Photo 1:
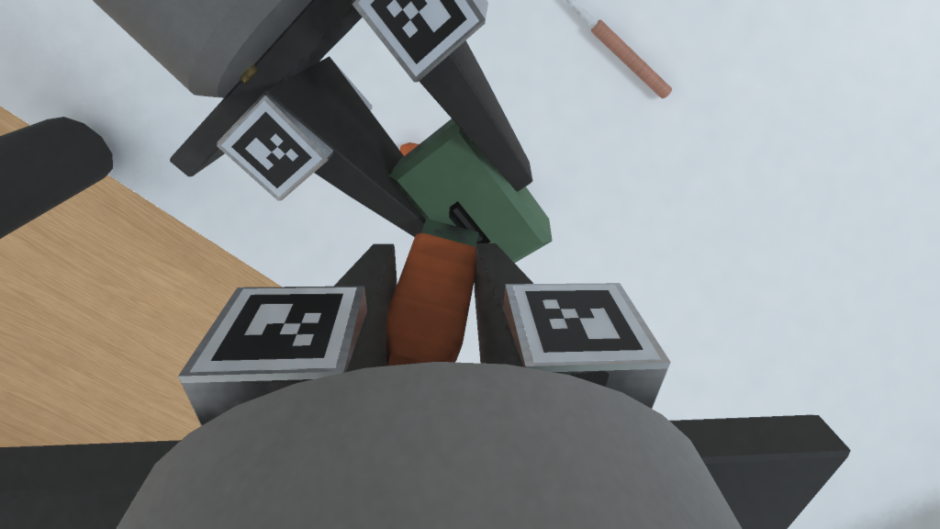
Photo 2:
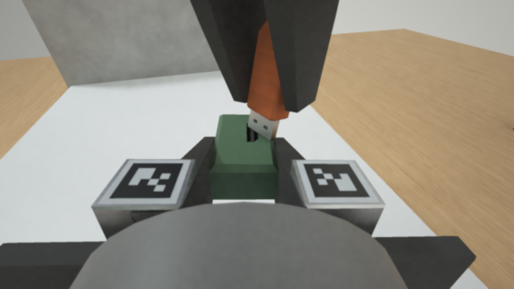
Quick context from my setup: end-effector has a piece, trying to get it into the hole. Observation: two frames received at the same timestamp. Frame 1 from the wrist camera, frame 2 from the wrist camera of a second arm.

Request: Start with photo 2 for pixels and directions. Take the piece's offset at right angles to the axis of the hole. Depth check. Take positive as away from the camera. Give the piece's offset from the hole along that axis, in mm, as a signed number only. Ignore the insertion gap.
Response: -1.4
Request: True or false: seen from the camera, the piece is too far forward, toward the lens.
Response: True
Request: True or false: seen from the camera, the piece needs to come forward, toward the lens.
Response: False
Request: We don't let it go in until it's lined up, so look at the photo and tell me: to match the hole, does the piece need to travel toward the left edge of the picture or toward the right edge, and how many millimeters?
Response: Toward the left edge, 4.2 mm
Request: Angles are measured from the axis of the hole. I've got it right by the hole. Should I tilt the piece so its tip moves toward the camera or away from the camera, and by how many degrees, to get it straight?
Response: Tip away from the camera, 8°
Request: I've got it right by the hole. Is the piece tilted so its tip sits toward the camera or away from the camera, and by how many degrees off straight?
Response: Tip toward the camera, 8°
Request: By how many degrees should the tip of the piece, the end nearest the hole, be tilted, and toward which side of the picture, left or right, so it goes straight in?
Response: 8° to the right
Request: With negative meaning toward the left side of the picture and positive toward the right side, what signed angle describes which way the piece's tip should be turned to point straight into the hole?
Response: +8°
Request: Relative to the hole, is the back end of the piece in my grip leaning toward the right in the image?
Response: Yes
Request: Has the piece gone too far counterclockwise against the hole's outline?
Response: Yes
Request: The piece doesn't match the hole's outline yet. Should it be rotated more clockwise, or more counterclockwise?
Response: It should be rotated more clockwise.
